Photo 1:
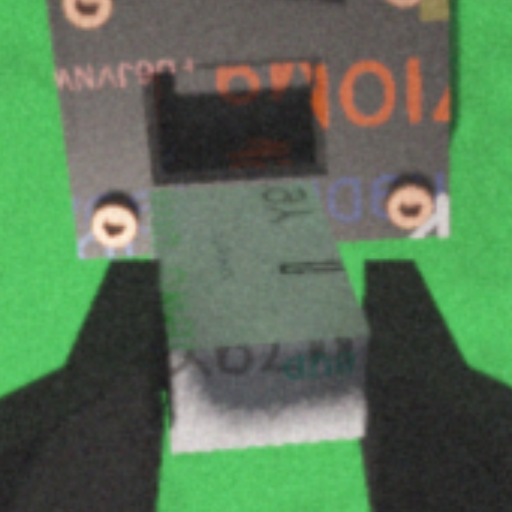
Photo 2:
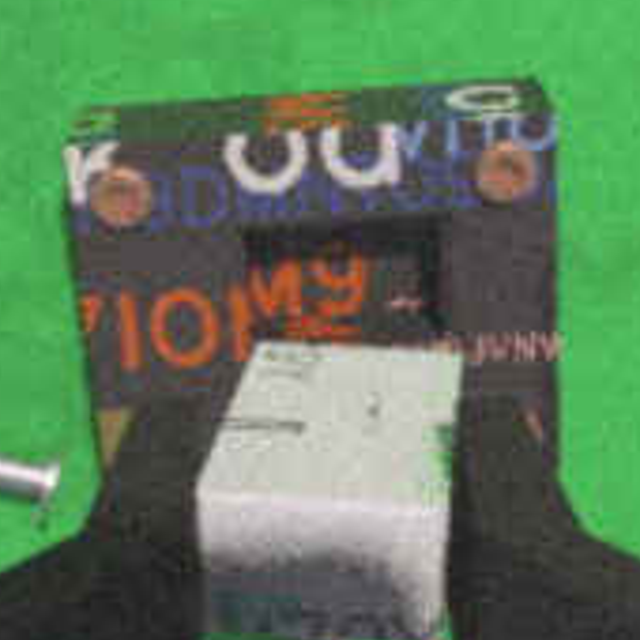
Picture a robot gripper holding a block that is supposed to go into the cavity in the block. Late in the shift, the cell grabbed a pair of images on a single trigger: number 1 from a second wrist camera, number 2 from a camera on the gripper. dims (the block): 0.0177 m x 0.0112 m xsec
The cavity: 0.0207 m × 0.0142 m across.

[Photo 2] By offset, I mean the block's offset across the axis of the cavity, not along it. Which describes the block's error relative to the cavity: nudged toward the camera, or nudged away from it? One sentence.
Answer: It's nudged toward the camera.

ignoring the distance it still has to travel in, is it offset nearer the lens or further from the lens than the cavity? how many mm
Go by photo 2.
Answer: nearer the lens, 2 mm

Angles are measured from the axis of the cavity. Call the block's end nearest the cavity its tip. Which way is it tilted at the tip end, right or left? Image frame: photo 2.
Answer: right

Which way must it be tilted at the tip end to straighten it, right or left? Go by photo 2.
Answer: left

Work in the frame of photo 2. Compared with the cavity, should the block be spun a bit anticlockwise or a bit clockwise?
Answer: anticlockwise

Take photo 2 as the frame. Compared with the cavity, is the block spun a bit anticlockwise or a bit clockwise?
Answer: clockwise

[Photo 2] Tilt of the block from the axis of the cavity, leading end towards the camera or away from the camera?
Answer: away

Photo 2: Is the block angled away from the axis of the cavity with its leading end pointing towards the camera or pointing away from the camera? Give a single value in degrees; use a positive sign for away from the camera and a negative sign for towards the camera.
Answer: 5

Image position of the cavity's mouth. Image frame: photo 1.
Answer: (235, 122)

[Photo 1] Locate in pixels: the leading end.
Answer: (230, 228)

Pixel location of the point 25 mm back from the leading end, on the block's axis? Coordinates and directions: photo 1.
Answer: (263, 367)

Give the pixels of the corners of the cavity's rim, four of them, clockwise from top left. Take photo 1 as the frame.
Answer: (150, 76), (312, 65), (317, 167), (161, 177)

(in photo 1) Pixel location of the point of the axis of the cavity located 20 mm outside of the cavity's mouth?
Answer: (234, 186)

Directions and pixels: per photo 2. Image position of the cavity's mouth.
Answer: (345, 294)

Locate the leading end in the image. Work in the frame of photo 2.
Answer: (358, 404)

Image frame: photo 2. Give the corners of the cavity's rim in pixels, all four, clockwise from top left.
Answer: (242, 238), (440, 225), (445, 348), (253, 360)

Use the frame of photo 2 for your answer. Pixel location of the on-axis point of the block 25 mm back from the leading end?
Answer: (326, 541)

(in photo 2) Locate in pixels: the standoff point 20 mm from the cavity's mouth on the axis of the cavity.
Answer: (350, 381)

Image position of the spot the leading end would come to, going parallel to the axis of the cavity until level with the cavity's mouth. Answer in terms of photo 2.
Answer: (349, 280)

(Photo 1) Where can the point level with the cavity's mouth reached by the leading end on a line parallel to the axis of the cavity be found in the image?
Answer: (232, 134)
